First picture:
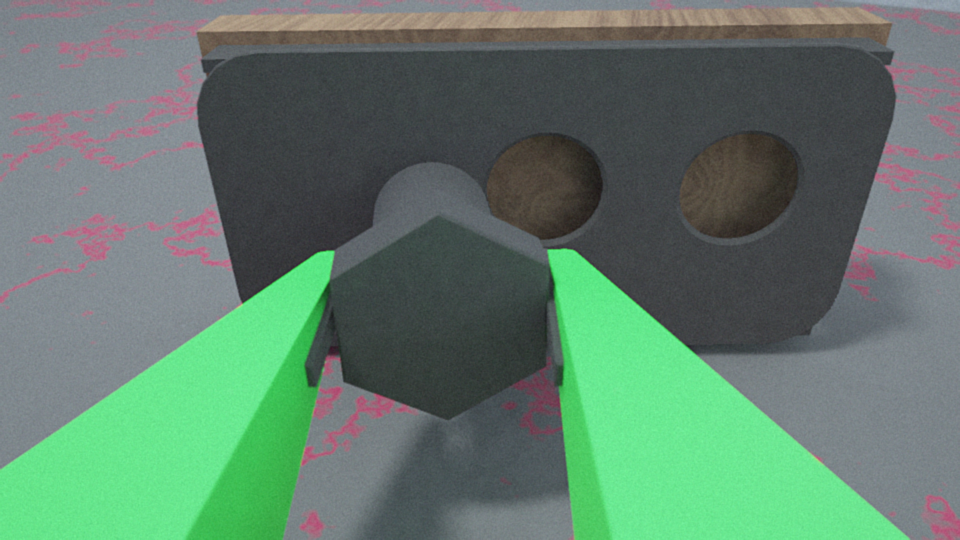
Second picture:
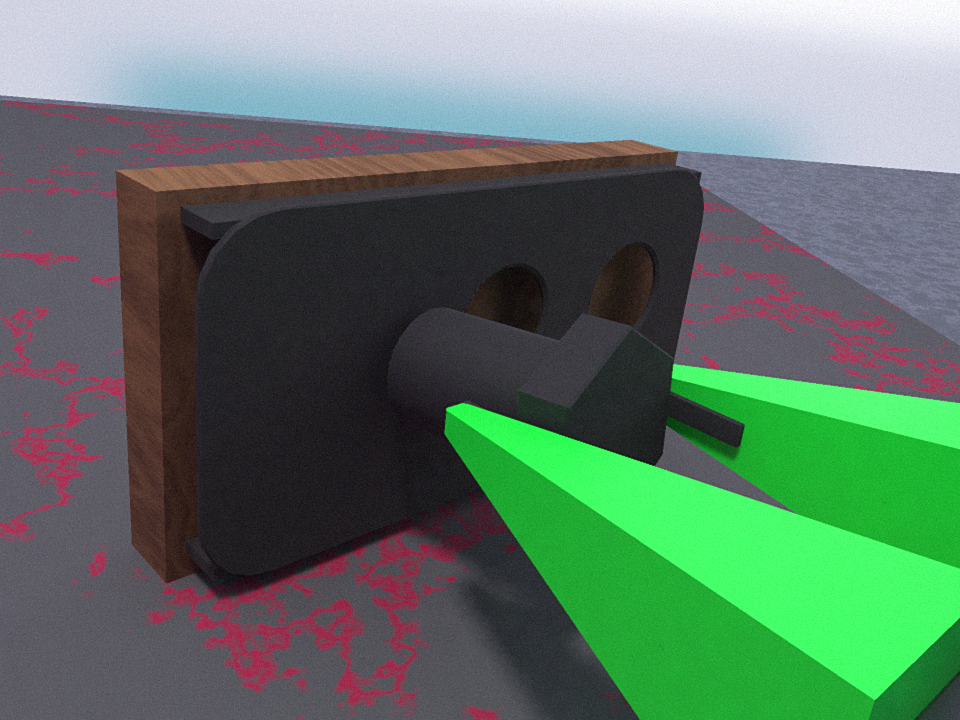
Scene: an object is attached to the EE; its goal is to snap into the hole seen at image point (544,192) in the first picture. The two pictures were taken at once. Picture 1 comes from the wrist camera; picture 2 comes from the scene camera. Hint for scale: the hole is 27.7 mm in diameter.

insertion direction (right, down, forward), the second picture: [-0.67, -0.35, 0.65]
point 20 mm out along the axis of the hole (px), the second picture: [567, 351]
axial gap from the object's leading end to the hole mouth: 2.8 mm
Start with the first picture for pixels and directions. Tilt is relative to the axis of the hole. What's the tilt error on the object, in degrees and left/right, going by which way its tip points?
6.5° left
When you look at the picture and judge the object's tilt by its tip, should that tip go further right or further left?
The tip should go further right.
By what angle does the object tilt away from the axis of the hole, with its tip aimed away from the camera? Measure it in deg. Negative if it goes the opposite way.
5.0
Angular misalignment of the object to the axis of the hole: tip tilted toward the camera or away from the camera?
away
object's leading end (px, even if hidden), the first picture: [431, 214]
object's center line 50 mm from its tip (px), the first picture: [443, 323]
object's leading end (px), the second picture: [425, 365]
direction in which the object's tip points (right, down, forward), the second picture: [-0.76, -0.24, 0.61]
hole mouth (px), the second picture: [505, 322]
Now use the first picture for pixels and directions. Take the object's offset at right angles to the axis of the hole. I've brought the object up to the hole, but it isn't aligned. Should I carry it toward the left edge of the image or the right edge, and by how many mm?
The right edge, 27.0 mm
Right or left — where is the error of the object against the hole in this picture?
Left
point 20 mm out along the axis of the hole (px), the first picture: [551, 233]
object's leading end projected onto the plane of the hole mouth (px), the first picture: [432, 209]
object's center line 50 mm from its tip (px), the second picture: [617, 432]
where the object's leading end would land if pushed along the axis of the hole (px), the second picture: [417, 360]
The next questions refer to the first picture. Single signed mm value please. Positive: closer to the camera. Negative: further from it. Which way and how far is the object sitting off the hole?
-4.5
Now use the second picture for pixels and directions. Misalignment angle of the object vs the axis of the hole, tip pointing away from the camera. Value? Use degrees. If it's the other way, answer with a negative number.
-3.3
